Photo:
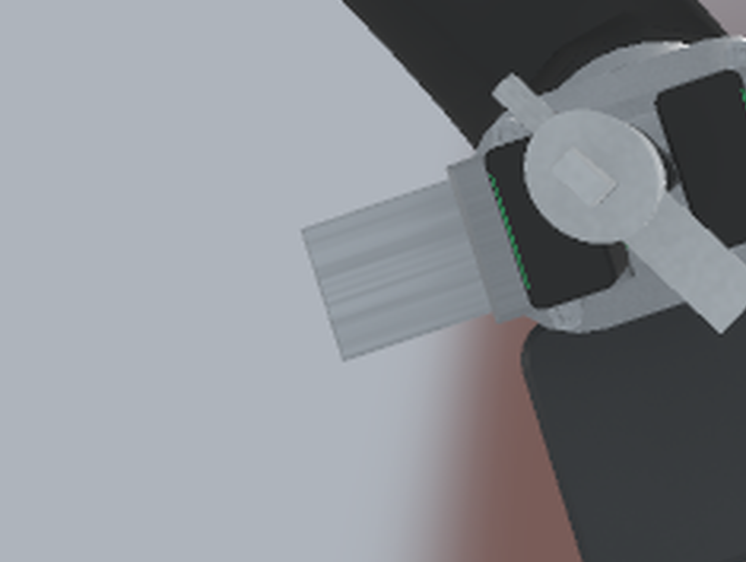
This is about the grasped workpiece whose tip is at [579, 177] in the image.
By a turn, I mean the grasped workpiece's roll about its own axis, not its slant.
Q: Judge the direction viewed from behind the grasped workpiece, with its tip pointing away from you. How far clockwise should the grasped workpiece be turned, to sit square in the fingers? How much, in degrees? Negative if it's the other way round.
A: -28
